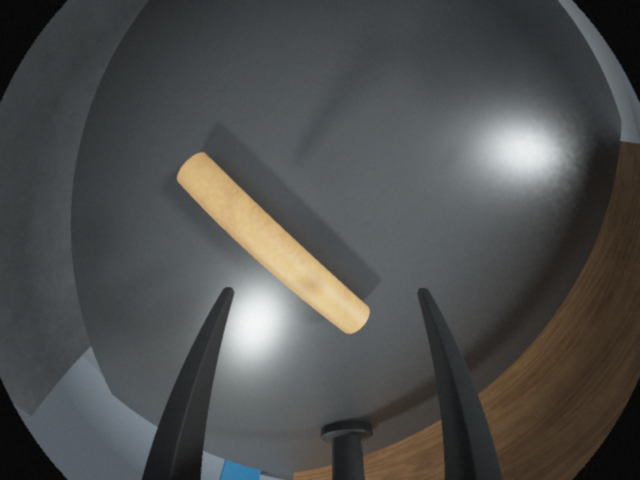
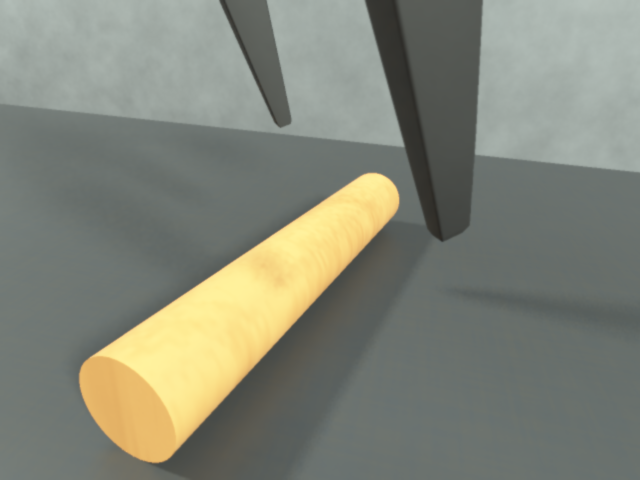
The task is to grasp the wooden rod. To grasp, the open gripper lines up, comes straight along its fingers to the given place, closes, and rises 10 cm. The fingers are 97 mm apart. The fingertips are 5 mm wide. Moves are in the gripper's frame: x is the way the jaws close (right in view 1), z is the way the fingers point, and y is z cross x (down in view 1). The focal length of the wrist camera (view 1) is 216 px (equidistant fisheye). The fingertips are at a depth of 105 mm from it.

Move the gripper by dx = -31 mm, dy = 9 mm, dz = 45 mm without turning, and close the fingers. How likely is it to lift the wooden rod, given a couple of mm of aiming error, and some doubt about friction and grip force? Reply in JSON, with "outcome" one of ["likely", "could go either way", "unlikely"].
{"outcome": "unlikely"}
